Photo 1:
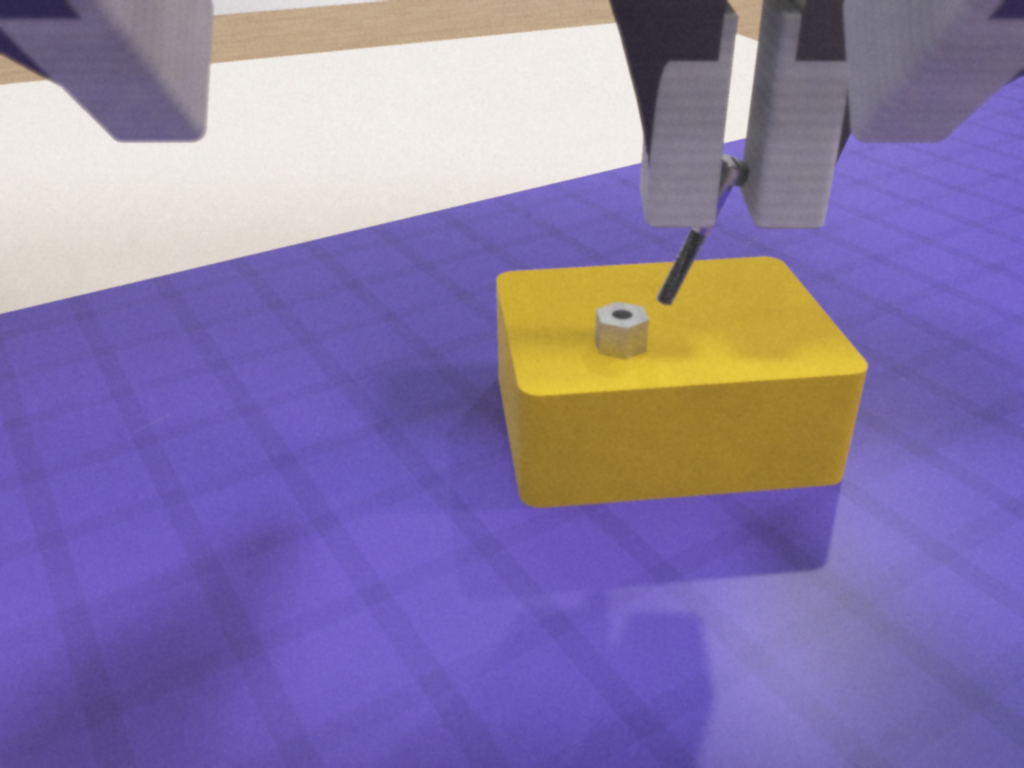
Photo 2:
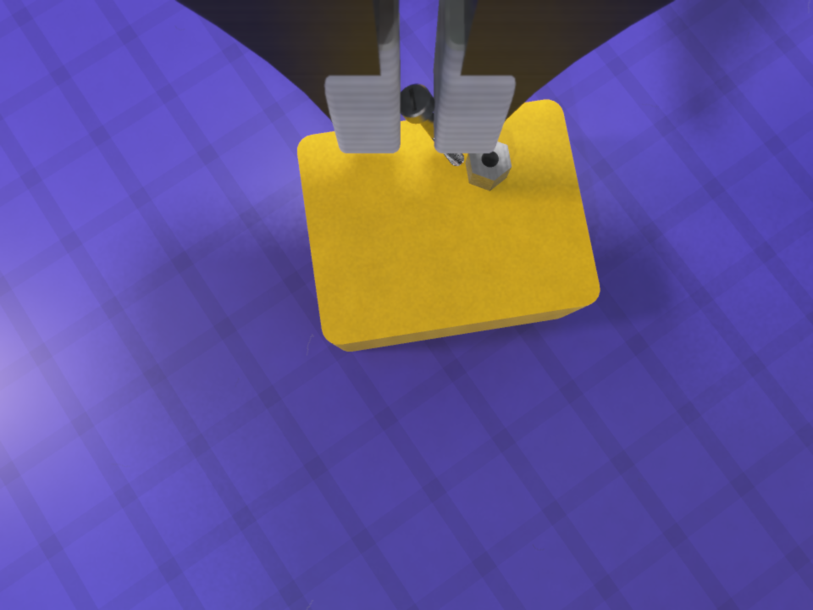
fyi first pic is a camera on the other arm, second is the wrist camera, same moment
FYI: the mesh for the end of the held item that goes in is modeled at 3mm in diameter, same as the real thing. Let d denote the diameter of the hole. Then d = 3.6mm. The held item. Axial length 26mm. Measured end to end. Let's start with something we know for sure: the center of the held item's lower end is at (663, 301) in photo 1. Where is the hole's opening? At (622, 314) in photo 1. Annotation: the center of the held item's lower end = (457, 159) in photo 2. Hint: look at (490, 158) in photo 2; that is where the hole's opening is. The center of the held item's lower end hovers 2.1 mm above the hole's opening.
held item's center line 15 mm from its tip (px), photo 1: (703, 223)
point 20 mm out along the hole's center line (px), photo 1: (628, 202)
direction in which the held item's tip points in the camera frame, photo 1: [-0.34, 0.78, 0.52]
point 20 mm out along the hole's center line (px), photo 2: (506, 113)
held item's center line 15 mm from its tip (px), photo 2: (434, 128)
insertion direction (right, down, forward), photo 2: [0.00, 0.14, 0.99]
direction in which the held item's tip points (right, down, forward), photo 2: [0.35, 0.14, 0.92]
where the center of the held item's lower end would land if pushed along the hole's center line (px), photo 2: (456, 163)
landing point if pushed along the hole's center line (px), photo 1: (662, 312)
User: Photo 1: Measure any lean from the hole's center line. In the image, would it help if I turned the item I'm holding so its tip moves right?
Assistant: Yes
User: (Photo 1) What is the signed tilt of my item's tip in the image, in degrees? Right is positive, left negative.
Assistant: -21°
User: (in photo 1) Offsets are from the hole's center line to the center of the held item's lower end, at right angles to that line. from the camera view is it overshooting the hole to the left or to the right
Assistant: to the right
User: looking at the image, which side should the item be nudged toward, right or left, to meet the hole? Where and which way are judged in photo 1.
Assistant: left
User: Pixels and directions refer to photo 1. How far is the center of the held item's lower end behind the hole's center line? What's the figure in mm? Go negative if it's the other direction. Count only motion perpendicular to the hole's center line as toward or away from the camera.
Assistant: 1.6
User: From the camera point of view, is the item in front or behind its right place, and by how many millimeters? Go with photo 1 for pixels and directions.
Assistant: Behind, 1.6 mm
